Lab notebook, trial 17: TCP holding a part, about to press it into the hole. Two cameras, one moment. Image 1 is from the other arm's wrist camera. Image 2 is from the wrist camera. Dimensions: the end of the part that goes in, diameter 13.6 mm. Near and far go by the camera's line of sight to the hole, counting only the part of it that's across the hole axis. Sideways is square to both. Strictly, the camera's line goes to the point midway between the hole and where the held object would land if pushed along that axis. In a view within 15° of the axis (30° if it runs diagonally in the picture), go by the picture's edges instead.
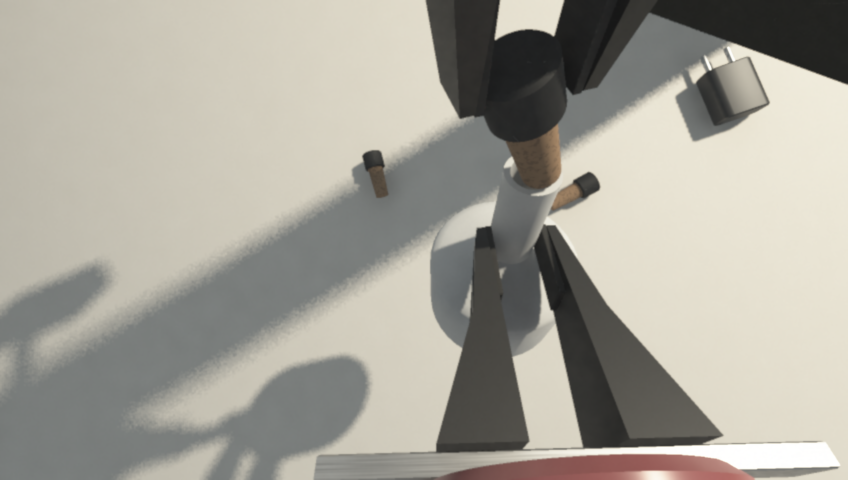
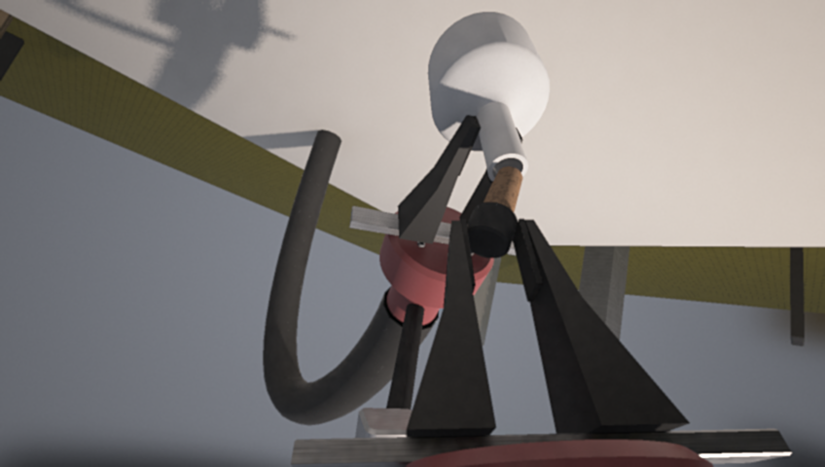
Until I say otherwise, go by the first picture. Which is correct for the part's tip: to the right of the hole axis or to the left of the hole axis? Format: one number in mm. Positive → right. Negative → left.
2.1
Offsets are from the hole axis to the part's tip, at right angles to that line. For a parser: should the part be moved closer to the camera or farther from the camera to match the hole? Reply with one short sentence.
It should be moved farther from the camera.
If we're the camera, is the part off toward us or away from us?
toward us
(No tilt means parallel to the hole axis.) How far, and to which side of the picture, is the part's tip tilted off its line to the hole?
18° to the right
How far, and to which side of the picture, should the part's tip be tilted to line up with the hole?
18° to the left
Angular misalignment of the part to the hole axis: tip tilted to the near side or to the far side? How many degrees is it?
Far side, 16 degrees
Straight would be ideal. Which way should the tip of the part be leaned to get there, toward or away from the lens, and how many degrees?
Toward the lens, 16°
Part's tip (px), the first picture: x=540, y=171
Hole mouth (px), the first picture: x=533, y=172
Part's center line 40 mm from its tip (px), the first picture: x=515, y=70
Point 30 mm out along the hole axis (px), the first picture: x=561, y=87
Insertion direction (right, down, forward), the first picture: [0.02, 0.52, 0.85]
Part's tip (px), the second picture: x=509, y=177
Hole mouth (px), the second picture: x=507, y=169
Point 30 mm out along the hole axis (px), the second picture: x=521, y=218
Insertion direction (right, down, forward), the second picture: [-0.02, -0.78, 0.63]
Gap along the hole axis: 2.5 mm
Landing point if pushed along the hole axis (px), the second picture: x=508, y=173
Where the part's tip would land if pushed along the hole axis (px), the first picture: x=538, y=177
